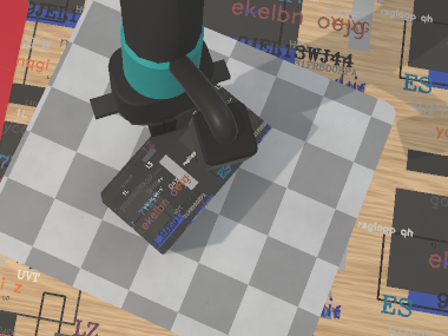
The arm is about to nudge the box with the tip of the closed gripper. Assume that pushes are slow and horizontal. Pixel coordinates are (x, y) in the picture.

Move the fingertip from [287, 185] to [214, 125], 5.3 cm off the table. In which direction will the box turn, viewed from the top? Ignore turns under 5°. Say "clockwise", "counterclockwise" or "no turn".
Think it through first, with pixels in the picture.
In the picture, it goes mostly left.
The center of mass is at [183, 166]. Projected to the push's height, it's at [186, 161].
The push's line passes above the center of mass.
Pushing left, above the center of mass, turns it counterclockwise.
Answer: counterclockwise
